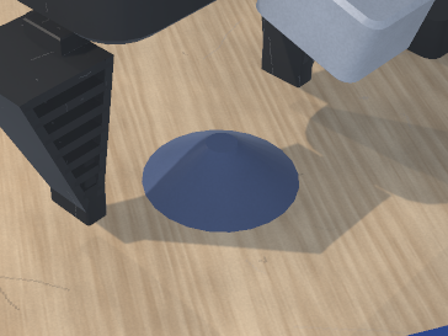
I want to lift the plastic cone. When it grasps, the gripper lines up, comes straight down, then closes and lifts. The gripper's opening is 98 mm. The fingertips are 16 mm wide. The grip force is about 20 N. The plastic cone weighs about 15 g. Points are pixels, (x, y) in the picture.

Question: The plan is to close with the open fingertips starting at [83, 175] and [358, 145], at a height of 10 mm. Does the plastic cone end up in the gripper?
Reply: No
